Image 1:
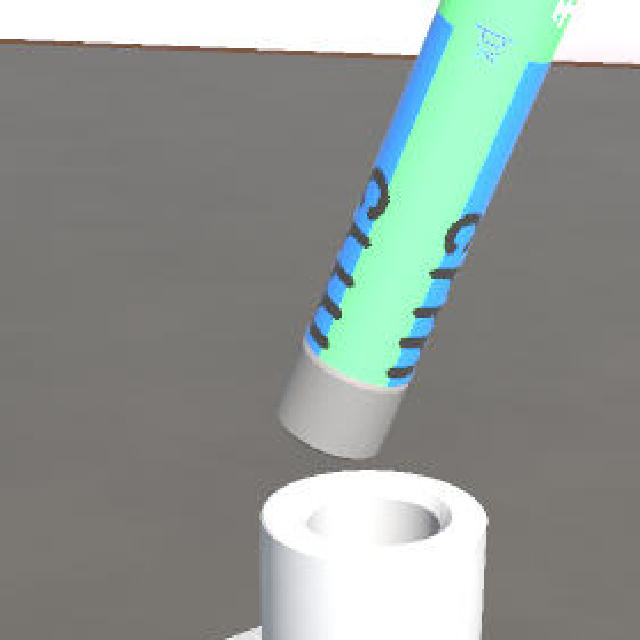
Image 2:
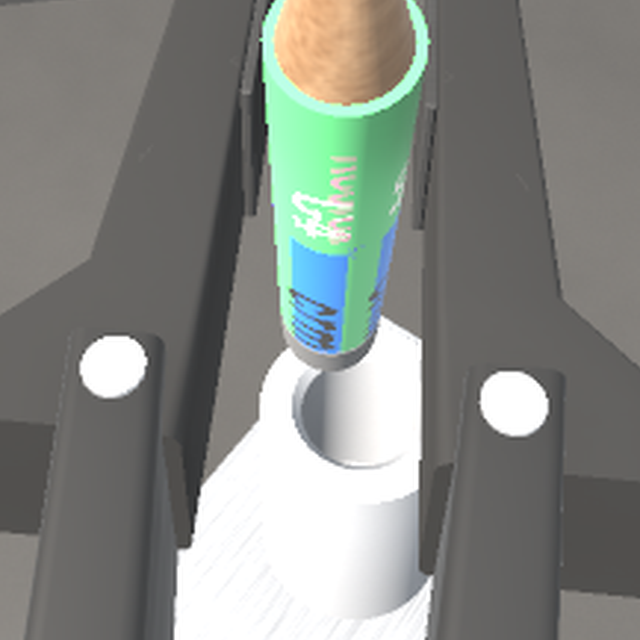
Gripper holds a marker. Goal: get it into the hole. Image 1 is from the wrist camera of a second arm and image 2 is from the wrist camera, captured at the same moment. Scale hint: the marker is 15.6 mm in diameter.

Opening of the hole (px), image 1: (374, 513)
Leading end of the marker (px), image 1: (325, 432)
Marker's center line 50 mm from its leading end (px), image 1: (465, 102)
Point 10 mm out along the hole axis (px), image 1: (375, 448)
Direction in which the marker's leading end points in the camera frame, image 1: [-0.39, 0.77, 0.51]
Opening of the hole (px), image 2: (359, 406)
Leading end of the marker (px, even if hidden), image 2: (330, 323)
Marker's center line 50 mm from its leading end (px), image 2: (335, 218)
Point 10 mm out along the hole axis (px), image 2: (361, 370)
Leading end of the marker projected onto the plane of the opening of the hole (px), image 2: (328, 373)
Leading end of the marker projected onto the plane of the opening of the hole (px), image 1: (325, 522)
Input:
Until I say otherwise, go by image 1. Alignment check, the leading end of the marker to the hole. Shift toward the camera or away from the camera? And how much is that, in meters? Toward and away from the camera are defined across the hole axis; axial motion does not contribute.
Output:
Away, 0.004 m
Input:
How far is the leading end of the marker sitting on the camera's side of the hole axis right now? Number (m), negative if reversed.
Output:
+0.004
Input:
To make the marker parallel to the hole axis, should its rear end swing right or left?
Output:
Left
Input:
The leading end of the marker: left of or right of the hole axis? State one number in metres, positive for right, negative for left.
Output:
-0.007
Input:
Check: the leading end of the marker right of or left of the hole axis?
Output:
Left
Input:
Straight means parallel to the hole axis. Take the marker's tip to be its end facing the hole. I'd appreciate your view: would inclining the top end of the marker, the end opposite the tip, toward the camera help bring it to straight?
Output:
No
